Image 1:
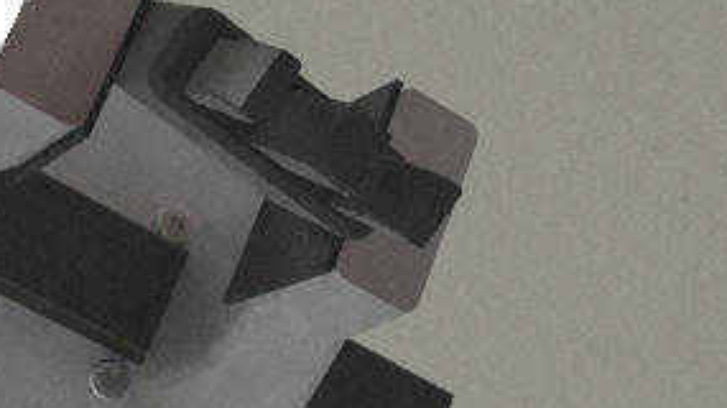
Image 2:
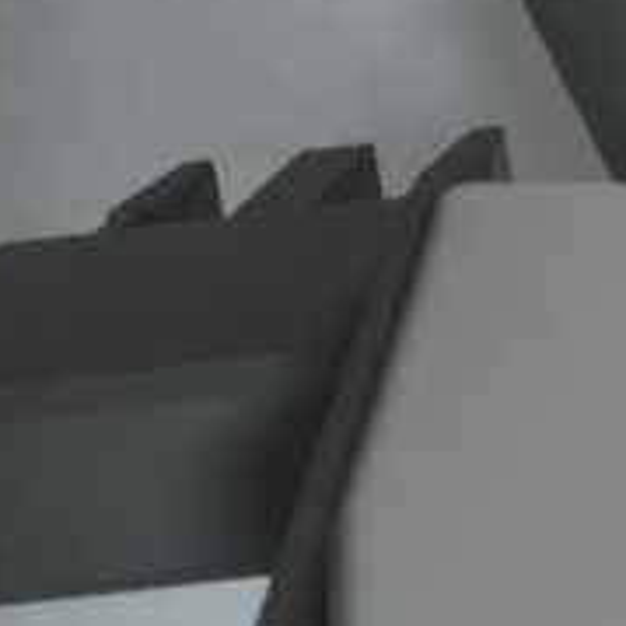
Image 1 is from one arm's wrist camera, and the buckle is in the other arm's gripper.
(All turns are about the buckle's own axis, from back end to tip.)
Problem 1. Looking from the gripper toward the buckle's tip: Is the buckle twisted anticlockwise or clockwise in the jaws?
anticlockwise
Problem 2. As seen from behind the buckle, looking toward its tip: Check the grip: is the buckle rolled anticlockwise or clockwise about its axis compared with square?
anticlockwise
